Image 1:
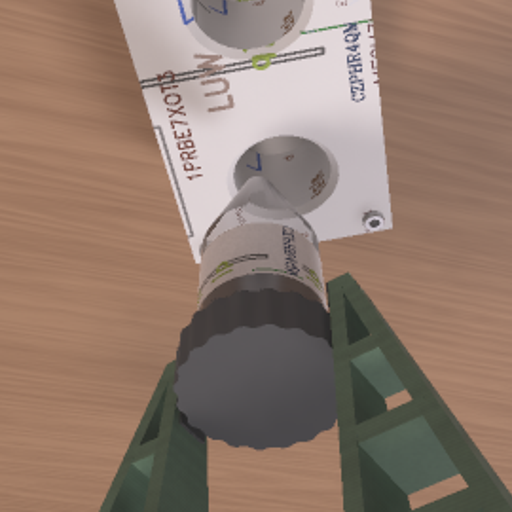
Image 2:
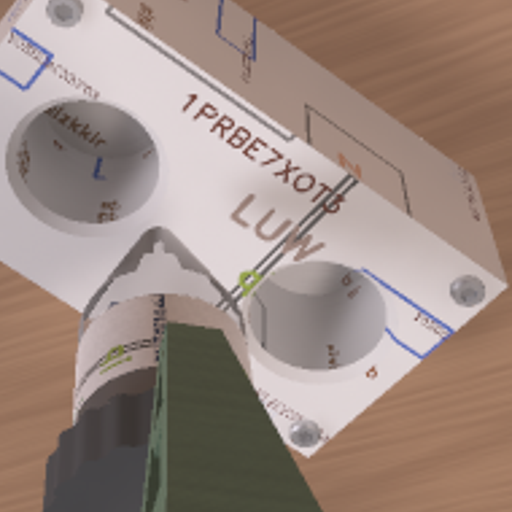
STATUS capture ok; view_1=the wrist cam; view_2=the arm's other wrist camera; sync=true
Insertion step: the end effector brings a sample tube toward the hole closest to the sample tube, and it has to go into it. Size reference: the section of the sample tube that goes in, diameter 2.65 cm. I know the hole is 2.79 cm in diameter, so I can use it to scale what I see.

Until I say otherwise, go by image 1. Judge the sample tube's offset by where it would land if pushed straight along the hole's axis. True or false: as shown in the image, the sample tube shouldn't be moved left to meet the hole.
True
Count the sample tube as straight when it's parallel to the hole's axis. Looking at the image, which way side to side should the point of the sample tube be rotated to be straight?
Left
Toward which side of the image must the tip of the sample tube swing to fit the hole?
Left
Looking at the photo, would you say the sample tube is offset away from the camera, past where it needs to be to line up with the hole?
No
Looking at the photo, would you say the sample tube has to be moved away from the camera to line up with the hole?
Yes
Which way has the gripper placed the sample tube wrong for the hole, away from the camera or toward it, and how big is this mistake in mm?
Toward the camera, 14.4 mm.
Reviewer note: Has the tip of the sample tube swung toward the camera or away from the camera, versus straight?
The tip has swung 6° away from the camera.
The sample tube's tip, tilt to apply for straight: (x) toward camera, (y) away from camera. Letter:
x
